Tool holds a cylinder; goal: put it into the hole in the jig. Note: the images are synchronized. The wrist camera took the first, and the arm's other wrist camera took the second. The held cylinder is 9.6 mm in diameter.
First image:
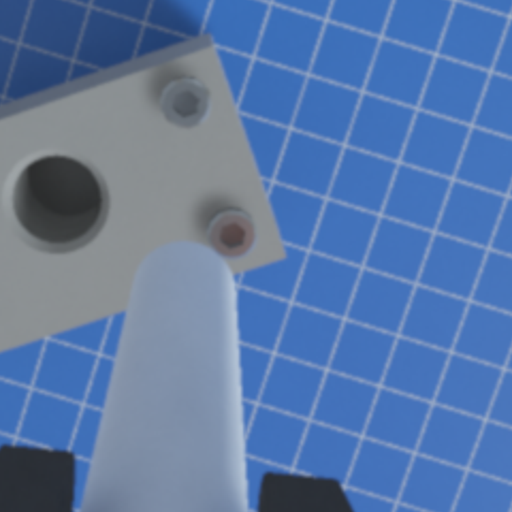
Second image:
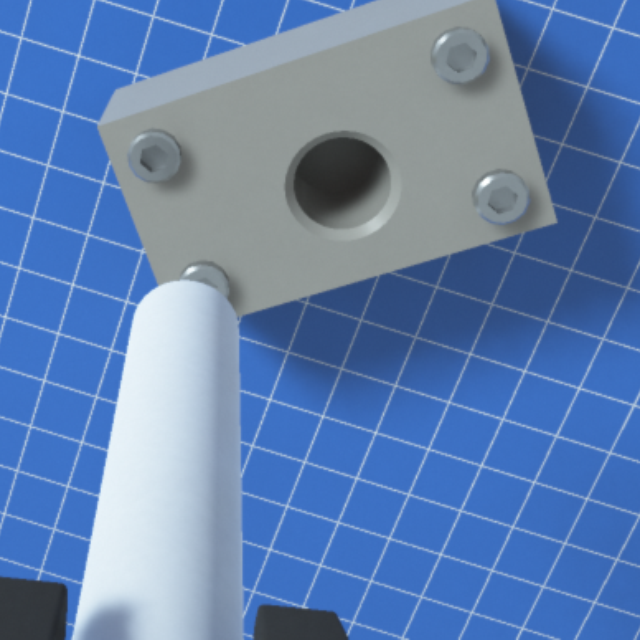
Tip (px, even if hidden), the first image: (184, 287)
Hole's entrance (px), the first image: (55, 201)
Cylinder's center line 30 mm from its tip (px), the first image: (172, 426)
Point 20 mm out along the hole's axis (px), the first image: (34, 244)
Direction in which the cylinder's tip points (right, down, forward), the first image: [0.06, -0.12, 0.99]
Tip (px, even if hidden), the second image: (185, 325)
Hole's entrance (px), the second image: (342, 186)
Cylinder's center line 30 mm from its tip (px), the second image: (168, 519)
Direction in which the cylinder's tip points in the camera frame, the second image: [0.07, -0.31, 0.95]
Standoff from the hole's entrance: 0.038 m
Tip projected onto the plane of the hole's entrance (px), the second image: (204, 192)
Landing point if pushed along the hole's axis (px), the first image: (185, 194)

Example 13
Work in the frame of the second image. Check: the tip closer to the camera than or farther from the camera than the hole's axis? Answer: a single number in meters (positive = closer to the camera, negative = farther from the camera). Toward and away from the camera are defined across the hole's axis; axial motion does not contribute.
0.000

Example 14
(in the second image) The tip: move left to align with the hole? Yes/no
No

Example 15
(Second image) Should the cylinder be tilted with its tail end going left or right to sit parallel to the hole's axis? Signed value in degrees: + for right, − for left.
-1
